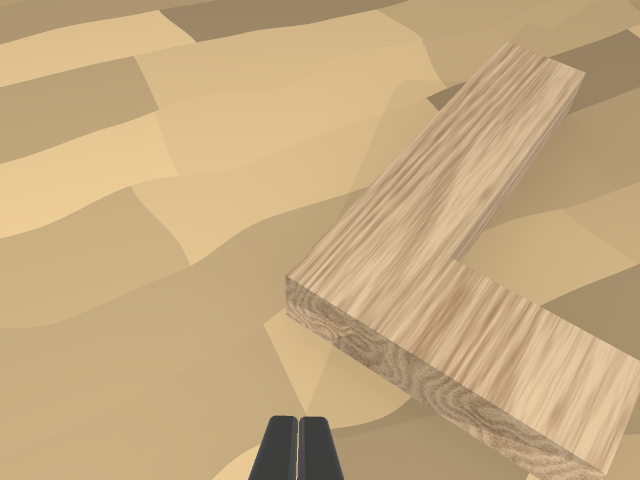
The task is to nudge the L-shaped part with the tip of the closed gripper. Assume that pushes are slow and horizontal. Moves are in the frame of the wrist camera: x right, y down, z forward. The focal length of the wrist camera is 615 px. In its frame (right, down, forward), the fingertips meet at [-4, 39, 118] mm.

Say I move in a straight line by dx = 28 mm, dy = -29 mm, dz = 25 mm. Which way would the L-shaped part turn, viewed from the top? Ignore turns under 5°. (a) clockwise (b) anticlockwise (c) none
c

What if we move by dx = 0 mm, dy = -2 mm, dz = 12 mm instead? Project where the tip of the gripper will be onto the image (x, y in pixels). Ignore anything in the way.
[299, 414]
